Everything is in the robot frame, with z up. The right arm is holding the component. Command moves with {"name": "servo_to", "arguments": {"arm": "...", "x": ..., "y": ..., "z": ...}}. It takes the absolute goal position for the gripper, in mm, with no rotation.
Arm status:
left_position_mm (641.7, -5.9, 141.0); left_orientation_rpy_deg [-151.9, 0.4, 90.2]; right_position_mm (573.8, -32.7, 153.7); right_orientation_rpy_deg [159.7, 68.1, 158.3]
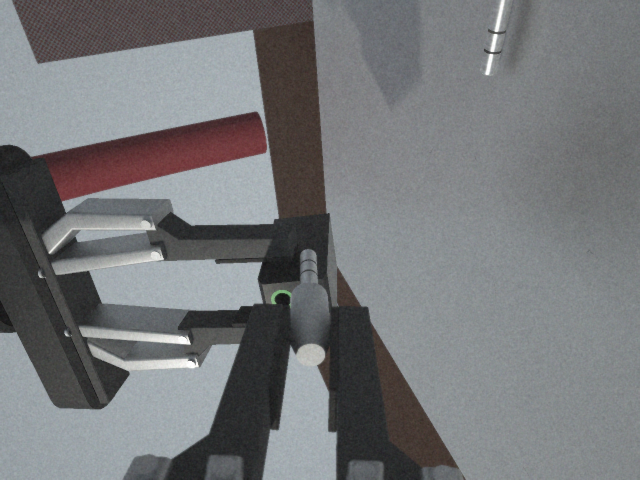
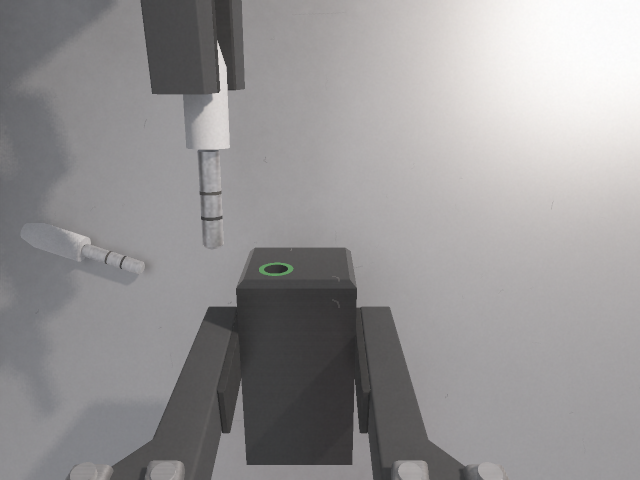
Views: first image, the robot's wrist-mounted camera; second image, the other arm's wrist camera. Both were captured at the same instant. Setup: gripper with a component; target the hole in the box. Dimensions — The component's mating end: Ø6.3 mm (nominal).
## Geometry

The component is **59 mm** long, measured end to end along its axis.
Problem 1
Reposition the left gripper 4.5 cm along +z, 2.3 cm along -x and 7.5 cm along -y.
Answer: {"name": "servo_to", "arguments": {"arm": "left", "x": 618.7, "y": -80.9, "z": 186.0}}
